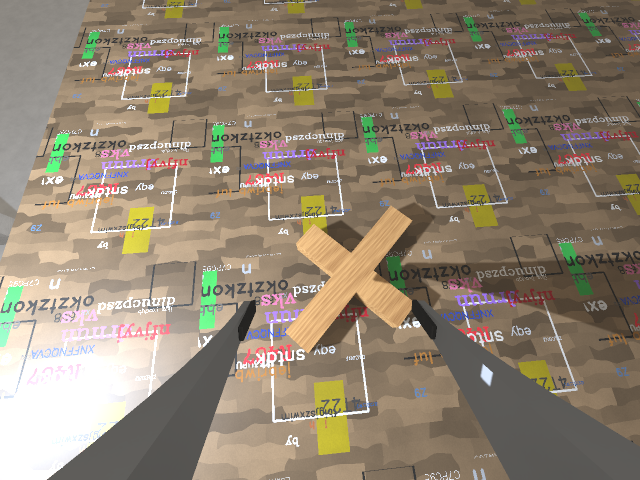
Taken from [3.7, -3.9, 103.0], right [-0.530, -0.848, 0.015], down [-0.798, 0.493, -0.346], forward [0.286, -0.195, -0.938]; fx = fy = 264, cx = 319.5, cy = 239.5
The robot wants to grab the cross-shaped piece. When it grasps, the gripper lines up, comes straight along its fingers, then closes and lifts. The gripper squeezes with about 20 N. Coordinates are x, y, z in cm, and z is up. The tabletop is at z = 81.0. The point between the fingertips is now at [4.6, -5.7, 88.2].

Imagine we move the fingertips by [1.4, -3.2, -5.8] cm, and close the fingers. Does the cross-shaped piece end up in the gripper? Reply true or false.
false

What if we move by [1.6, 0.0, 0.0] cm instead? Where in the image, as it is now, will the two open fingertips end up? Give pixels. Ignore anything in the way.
[242, 281] and [393, 280]

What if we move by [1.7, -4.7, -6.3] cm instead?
[313, 265] and [416, 264]

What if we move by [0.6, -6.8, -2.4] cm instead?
[347, 248] and [470, 248]

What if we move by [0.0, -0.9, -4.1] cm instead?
[279, 305] and [401, 304]

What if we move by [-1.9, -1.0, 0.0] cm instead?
[289, 326] and [448, 325]

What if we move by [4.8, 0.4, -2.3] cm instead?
[225, 251] and [351, 251]

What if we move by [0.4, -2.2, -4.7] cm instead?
[293, 291] and [409, 291]

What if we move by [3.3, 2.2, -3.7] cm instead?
[217, 286] and [339, 286]
